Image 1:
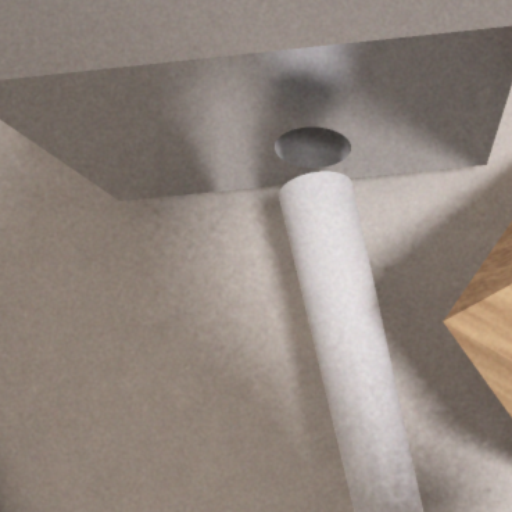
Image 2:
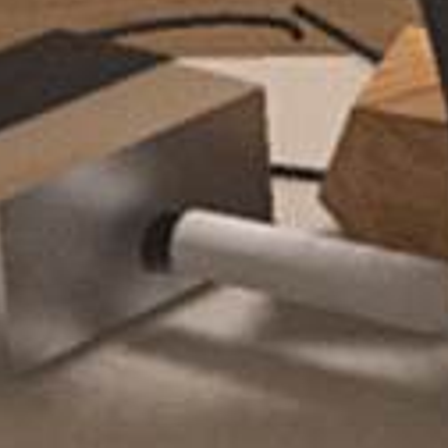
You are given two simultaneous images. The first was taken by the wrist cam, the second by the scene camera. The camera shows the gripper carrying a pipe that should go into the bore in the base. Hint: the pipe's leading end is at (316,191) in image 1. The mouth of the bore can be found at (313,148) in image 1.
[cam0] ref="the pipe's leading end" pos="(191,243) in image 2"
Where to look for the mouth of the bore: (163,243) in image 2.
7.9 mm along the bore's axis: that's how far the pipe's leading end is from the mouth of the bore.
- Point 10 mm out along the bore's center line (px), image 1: (319,208)
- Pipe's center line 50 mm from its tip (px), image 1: (378,464)
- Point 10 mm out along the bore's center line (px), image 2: (199,255)
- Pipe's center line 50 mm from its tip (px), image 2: (401,289)
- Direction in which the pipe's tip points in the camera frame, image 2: [-0.79, -0.10, 0.60]
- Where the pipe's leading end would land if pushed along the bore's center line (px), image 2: (162,234)
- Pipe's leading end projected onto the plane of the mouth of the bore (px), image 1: (310,142)
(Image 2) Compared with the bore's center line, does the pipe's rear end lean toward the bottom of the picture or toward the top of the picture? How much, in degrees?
Up, 4°
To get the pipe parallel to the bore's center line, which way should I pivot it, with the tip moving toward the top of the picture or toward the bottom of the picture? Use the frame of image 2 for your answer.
Up
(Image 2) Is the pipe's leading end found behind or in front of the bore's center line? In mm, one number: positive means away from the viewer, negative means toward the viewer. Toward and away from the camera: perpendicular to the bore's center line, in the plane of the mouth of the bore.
-1.1
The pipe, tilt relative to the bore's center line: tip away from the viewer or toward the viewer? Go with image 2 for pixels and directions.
Toward
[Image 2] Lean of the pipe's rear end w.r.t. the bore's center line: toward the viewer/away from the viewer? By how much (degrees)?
Away, 6°
